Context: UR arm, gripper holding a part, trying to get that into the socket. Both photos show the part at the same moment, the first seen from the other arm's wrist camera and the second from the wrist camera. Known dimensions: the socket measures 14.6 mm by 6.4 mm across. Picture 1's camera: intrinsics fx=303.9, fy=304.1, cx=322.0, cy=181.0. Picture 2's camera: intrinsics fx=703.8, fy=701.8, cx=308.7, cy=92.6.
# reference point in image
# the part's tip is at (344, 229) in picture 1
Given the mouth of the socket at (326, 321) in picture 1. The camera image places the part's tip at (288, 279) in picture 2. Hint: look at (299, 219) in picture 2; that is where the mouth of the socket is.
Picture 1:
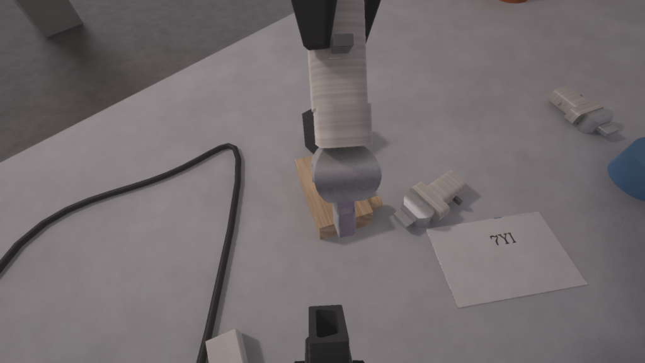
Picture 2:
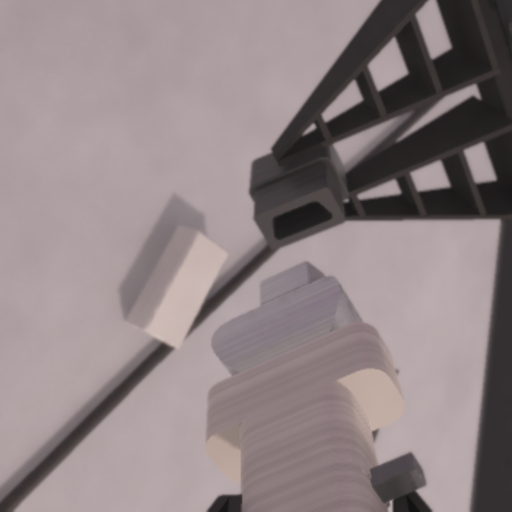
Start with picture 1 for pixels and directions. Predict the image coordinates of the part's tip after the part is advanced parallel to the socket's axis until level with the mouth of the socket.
(347, 320)
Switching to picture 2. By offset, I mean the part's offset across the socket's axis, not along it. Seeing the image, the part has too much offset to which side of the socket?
The left
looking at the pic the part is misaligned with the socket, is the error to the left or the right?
to the left
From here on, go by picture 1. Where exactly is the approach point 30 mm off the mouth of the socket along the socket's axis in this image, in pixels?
(323, 220)
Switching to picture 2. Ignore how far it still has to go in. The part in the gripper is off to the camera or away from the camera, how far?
To the camera, 5.3 mm.
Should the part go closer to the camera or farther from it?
Farther
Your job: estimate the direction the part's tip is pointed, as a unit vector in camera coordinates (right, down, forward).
[-0.10, -0.42, 0.90]
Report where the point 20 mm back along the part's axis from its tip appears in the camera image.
(297, 359)
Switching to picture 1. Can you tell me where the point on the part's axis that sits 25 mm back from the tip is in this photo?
(339, 140)
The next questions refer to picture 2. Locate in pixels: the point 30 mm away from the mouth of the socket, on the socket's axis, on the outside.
(302, 311)
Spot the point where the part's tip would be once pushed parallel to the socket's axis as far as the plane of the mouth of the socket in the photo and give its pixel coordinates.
(288, 200)
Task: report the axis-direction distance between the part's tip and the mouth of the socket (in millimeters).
27.2
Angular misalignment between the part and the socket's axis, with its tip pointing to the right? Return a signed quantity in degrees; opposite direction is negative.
-3.8
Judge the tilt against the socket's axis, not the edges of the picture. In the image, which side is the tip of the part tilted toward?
Left
